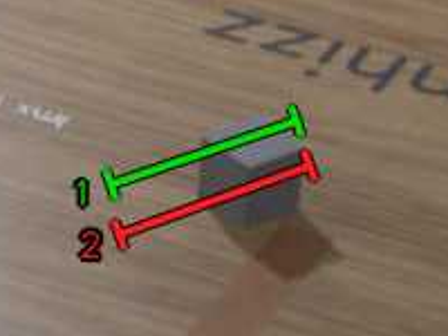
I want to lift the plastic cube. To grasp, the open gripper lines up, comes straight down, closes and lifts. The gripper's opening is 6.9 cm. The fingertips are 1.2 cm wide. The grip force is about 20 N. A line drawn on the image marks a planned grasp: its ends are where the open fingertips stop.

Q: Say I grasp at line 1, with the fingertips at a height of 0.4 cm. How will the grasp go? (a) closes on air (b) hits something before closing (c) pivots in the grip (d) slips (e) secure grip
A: a
